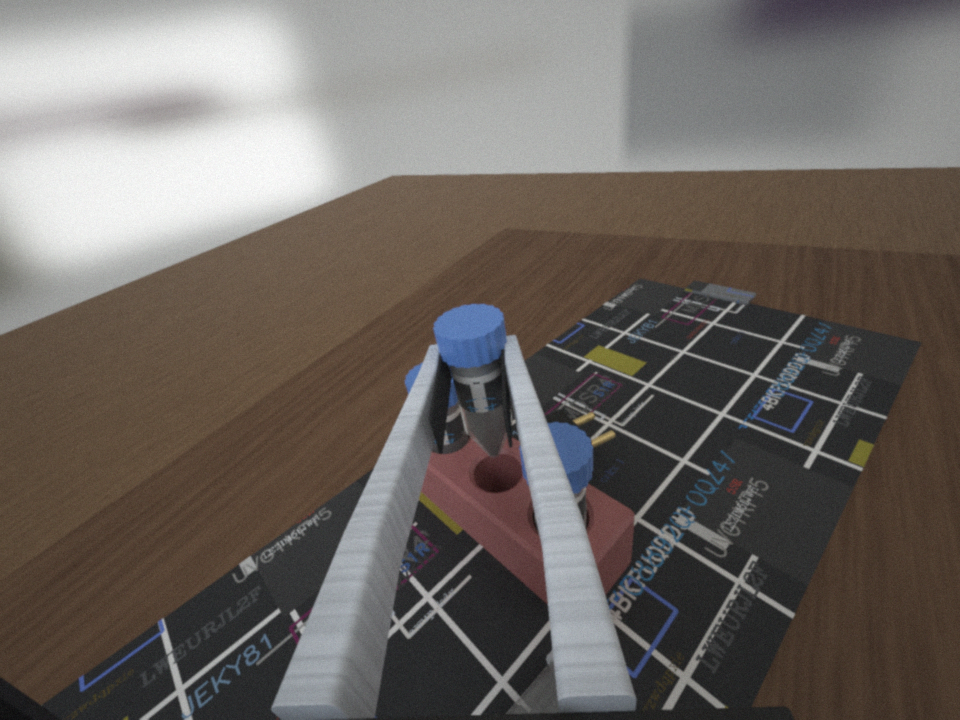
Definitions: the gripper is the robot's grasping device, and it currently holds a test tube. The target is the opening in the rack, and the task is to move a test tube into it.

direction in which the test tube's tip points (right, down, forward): [0.16, 0.81, 0.56]
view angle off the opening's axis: 42°
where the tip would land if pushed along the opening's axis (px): (497, 468)
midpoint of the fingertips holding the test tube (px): (475, 357)
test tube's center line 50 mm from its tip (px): (477, 369)
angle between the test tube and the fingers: 90°
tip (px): (494, 453)
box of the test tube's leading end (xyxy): [488, 449, 500, 457]

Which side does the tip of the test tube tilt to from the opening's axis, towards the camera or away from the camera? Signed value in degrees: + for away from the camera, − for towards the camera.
0
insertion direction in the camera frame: [0.15, 0.81, 0.56]
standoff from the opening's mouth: 10 mm
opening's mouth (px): (497, 469)
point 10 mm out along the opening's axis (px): (494, 455)

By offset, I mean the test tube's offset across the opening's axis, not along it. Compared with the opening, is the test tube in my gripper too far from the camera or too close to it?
It's too far from the camera.

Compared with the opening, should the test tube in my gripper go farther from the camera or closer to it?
It should go closer to the camera.
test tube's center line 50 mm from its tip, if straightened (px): (479, 369)
